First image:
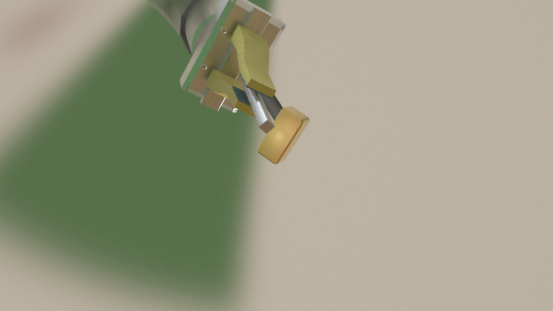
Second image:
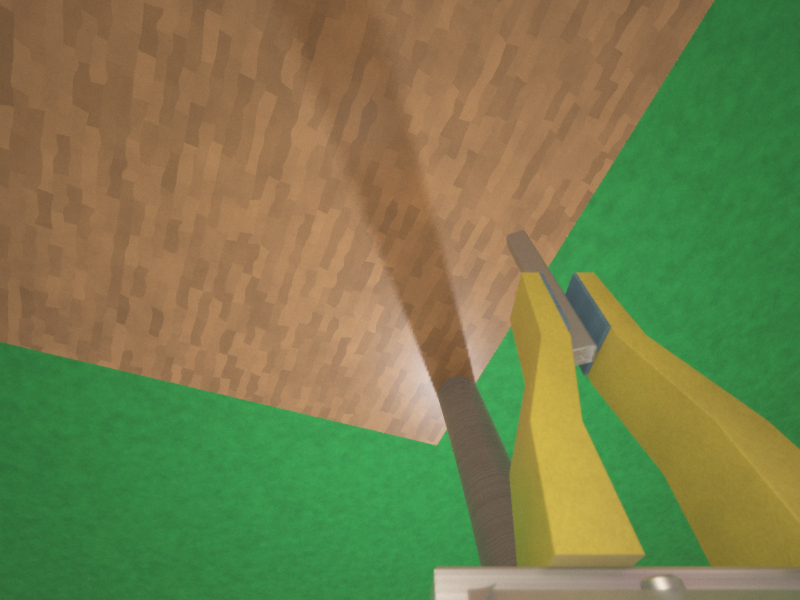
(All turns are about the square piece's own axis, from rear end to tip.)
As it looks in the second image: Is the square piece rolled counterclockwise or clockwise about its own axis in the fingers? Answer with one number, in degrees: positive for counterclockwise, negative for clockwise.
19

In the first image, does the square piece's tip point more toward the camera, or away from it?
toward

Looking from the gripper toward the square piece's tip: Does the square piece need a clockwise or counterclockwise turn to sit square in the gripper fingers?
clockwise

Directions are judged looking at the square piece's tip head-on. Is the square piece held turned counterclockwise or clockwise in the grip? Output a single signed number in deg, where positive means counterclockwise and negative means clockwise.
-19

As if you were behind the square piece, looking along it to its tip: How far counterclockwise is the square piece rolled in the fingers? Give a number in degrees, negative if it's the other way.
19
